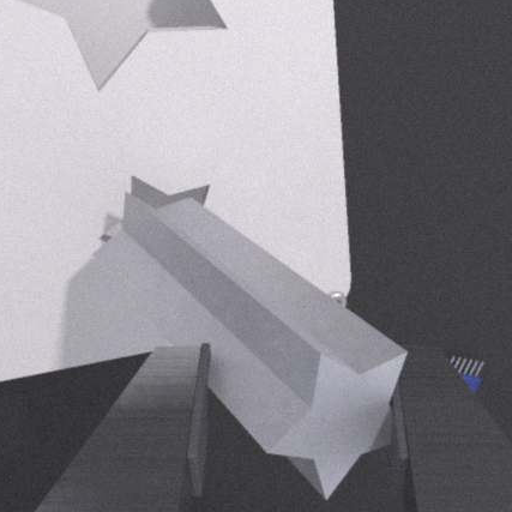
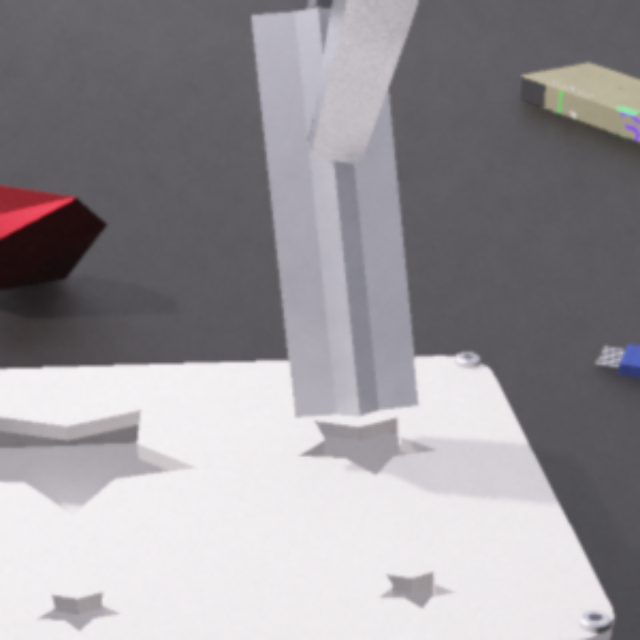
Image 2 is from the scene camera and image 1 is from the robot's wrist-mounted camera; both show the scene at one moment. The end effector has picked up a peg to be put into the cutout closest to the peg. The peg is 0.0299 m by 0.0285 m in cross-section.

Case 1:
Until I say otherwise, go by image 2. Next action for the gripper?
Swing the peg's tail end 7° right and 18° towards the camera, pivoting on its tip. Roll it 5° counterclockwise, as seen from its tail end. Shift the peg 2.2 mm right and 4.3 mm away from the camera. Then guide it straight in.
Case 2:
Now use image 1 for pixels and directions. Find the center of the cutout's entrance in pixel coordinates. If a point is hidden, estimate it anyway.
(163, 227)
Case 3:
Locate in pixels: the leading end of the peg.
(149, 240)
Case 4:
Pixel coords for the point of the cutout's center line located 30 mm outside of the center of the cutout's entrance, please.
(171, 283)
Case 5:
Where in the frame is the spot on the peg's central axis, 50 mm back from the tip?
(232, 315)
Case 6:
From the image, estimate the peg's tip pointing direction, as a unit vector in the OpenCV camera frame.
[-0.50, -0.31, 0.80]
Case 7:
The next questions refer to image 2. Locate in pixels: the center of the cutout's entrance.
(364, 443)
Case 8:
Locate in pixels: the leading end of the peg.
(356, 409)
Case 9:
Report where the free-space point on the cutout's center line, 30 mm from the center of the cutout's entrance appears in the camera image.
(367, 331)
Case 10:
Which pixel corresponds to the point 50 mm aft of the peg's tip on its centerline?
(335, 203)
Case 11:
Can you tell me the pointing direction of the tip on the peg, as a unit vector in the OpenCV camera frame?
[0.07, 0.98, 0.18]
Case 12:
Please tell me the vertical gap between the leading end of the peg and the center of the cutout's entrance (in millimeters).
11.1 mm
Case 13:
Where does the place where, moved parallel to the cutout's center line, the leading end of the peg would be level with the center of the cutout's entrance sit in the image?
(355, 450)
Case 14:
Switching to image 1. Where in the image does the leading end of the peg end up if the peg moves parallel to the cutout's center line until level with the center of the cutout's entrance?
(147, 221)
